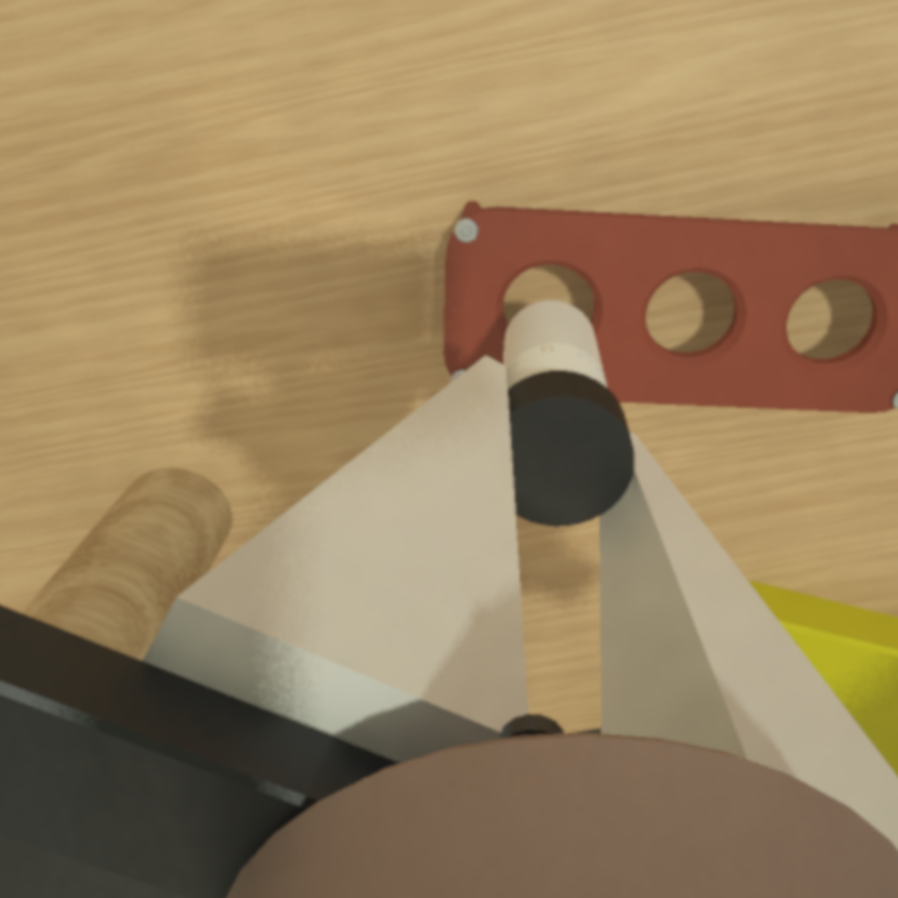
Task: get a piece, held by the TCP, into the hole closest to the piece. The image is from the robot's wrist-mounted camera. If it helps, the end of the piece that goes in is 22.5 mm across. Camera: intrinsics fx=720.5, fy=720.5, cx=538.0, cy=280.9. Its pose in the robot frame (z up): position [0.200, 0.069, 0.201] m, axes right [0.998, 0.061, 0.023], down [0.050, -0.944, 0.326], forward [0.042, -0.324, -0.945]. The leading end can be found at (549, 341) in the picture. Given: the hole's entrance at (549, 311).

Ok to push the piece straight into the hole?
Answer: Yes. It's lined up and straight, so push it straight in.
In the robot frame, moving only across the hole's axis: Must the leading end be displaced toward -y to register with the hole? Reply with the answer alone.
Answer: no
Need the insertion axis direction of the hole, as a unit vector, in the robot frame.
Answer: [0.00, 0.00, -1.00]
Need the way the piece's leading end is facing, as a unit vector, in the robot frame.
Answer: [0.00, 0.00, -1.00]
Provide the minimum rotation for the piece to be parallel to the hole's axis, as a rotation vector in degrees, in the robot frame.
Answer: [0, 0, 0]
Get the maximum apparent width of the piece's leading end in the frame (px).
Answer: 81 px
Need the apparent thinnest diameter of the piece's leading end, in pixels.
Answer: 73 px
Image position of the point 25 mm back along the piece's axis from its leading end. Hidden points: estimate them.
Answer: (553, 387)
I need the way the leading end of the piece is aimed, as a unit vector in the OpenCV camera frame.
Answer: [-0.02, -0.32, 0.95]
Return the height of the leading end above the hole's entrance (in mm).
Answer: 17.9 mm
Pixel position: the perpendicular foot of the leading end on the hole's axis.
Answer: (552, 337)
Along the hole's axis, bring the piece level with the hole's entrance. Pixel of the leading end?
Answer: (547, 314)
